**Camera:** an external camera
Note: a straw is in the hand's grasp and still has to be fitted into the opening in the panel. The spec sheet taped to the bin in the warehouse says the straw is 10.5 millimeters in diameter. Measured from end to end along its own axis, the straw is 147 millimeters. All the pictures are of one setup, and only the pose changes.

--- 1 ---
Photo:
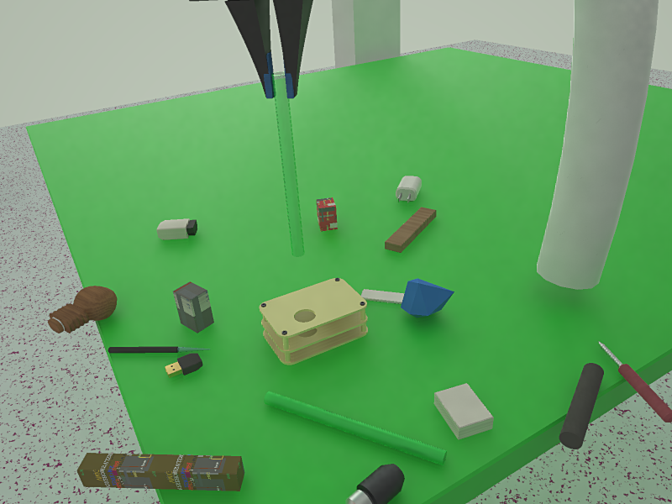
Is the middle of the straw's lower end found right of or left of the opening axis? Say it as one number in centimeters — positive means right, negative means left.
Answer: 0.00
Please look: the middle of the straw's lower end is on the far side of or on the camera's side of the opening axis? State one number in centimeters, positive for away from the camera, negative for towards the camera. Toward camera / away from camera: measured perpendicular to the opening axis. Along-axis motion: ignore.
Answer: 0.00
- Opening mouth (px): [304, 315]
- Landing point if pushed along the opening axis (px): [304, 315]
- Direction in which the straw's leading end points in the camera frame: [0.06, 0.86, 0.50]
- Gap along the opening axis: 6.44 cm

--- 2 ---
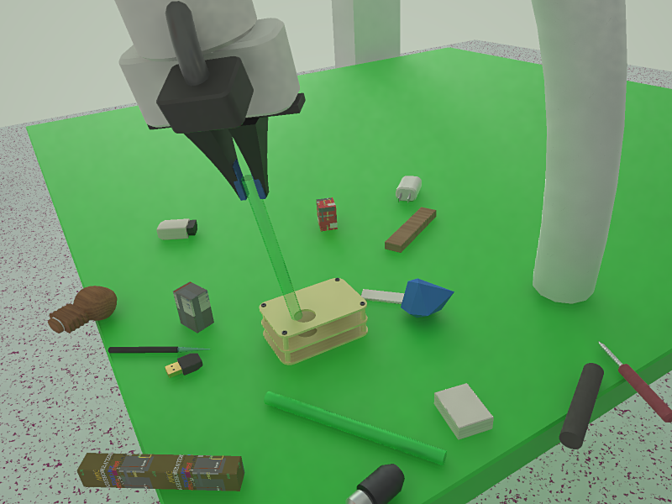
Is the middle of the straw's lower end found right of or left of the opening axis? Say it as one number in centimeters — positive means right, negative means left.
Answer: -0.70
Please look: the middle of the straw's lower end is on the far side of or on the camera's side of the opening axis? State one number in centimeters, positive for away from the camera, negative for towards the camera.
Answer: -0.12
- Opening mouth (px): [304, 315]
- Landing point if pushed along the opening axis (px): [297, 317]
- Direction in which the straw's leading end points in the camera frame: [0.20, 0.76, 0.63]
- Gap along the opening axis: 0.13 cm

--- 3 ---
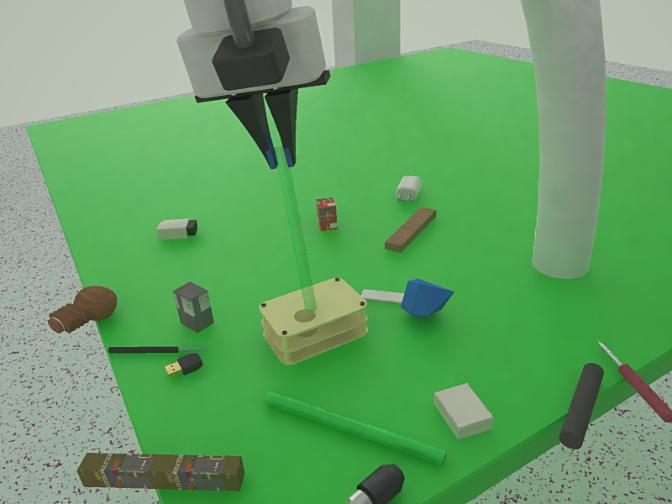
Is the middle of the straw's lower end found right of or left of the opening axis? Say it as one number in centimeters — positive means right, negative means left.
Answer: 0.63
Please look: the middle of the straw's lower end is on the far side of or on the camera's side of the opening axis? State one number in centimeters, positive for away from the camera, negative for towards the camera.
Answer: 0.55
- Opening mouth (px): [304, 315]
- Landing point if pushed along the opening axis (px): [311, 311]
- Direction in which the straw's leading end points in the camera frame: [0.17, 0.96, 0.22]
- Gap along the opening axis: 0.18 cm

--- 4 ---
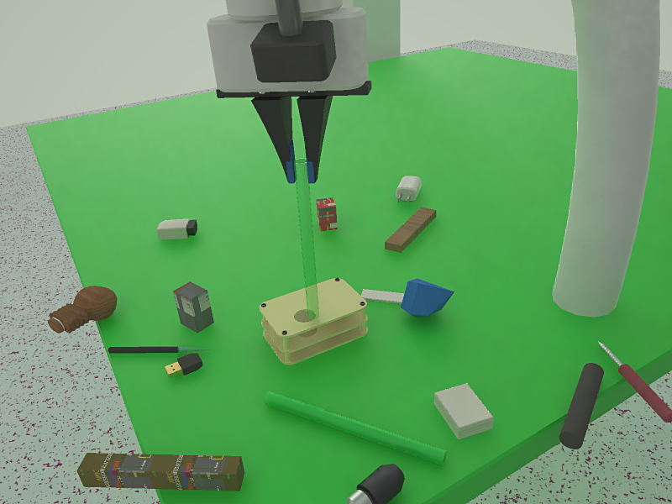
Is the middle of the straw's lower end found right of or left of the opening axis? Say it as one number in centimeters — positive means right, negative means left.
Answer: 0.77
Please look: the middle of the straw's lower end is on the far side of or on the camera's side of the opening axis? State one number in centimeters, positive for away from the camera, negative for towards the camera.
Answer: -0.48
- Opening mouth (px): [304, 315]
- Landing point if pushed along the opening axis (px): [313, 317]
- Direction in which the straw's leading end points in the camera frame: [0.04, 0.84, 0.54]
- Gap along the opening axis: 0.25 cm

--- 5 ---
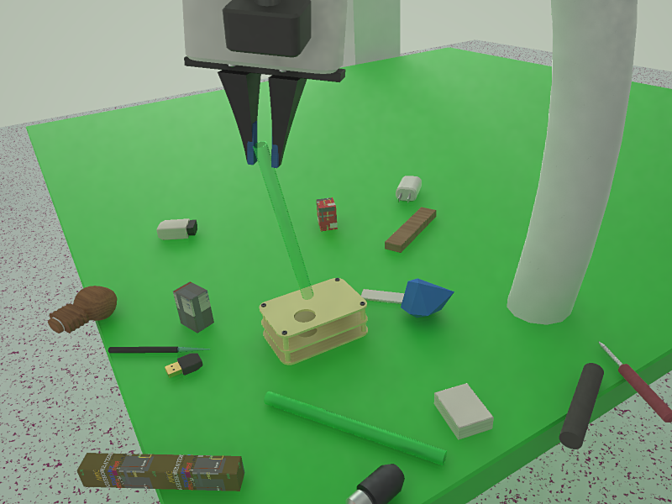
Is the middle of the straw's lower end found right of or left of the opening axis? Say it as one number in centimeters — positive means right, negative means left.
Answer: 0.46
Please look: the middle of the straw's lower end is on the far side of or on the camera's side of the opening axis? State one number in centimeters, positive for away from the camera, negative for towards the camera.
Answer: -0.12
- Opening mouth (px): [304, 315]
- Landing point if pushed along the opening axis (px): [310, 315]
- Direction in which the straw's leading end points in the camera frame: [0.21, 0.78, 0.59]
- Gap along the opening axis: 2.19 cm

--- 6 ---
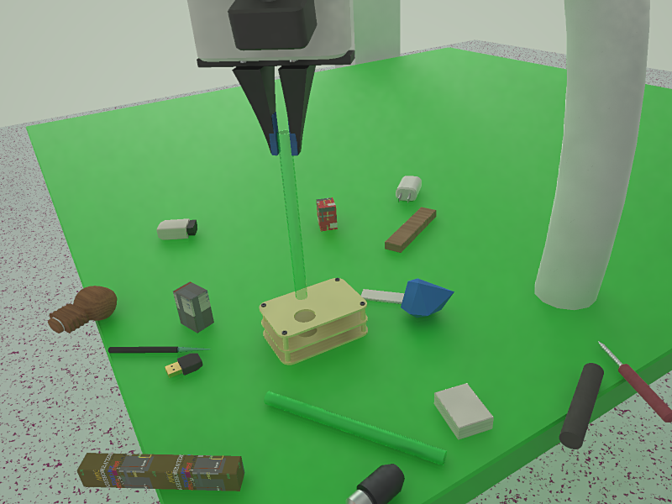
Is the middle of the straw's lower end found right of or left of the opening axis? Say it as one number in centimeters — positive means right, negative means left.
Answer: -0.11
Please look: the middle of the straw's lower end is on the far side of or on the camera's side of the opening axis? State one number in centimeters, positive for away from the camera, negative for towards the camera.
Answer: -0.25
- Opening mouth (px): [304, 315]
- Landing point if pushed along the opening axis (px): [303, 317]
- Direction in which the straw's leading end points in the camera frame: [0.06, 0.86, 0.50]
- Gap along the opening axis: 2.28 cm

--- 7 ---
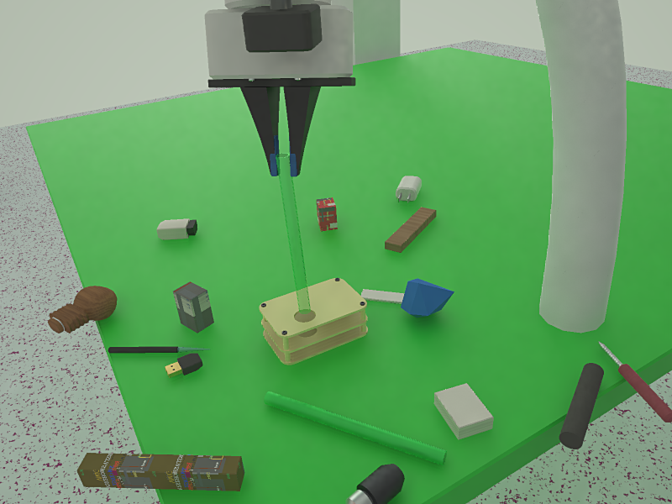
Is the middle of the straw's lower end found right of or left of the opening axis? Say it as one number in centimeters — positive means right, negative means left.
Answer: 0.05
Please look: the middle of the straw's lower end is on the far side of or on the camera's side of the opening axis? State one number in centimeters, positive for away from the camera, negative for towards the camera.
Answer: 0.20
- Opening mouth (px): [304, 315]
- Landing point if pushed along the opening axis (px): [305, 314]
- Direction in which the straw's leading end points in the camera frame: [0.09, 0.86, 0.51]
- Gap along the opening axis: 0.39 cm

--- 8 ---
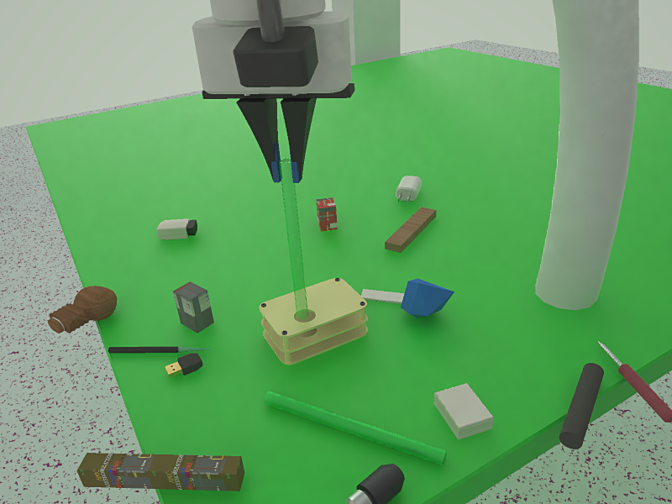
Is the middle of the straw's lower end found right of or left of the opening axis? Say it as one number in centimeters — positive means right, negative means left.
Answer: -0.20
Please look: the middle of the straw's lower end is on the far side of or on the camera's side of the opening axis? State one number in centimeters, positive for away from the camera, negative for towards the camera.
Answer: -0.07
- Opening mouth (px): [304, 315]
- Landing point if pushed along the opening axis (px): [302, 316]
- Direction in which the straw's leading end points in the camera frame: [0.06, 0.86, 0.50]
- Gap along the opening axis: 0.02 cm
